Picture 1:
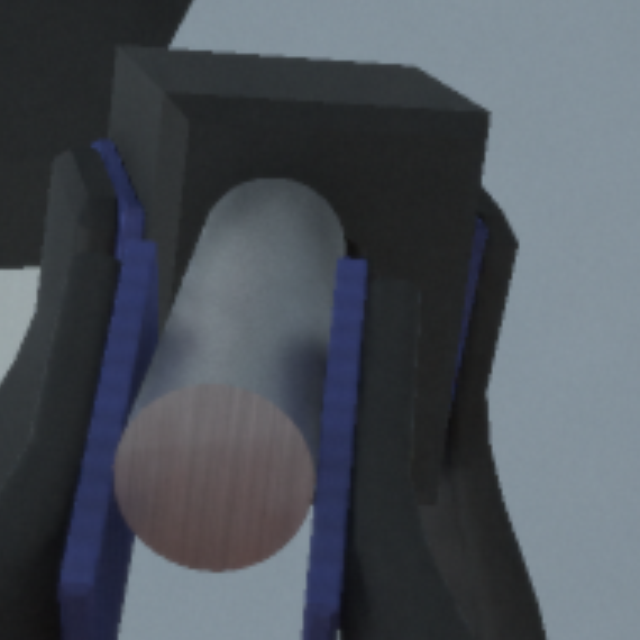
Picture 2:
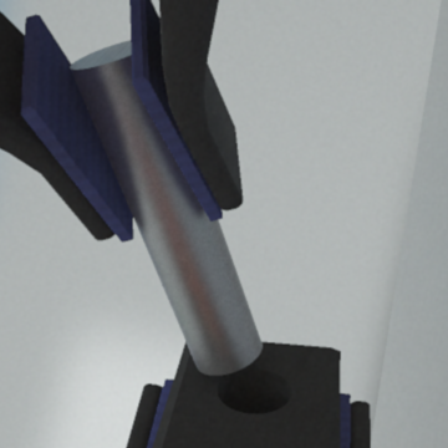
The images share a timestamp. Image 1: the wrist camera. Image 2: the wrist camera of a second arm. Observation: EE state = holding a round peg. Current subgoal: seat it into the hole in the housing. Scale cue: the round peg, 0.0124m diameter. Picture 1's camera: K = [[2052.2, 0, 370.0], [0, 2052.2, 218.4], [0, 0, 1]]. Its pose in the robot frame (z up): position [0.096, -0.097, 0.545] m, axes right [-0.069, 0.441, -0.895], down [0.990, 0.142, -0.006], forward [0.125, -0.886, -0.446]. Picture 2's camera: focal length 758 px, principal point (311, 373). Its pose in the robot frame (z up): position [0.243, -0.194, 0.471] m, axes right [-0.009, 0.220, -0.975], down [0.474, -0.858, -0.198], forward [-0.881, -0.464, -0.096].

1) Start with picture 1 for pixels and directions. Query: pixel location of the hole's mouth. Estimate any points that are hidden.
(312, 302)

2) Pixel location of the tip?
(273, 247)

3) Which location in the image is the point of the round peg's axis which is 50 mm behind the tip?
(217, 463)

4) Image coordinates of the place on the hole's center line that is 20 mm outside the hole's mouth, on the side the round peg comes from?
(380, 377)

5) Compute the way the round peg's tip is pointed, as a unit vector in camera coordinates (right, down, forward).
[0.02, -0.26, 0.97]

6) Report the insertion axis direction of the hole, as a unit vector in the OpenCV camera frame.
[-0.30, -0.26, 0.92]

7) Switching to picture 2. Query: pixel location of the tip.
(229, 353)

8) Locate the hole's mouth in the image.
(254, 390)

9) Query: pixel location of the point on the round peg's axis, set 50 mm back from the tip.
(119, 72)

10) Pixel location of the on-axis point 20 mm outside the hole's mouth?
(258, 290)

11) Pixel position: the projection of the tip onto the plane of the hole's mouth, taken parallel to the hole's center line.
(228, 368)

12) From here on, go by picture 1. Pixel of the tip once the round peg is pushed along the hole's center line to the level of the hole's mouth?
(263, 237)

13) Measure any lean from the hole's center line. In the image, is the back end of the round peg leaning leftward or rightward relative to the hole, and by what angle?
Leftward, 19°

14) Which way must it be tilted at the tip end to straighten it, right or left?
left

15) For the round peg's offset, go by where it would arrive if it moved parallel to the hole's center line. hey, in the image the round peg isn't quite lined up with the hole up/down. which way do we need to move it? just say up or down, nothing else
down

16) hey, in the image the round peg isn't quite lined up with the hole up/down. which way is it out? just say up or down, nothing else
up

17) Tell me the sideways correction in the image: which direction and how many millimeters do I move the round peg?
Right, 4.4 mm

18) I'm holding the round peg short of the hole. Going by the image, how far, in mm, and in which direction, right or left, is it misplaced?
4.4 mm, left
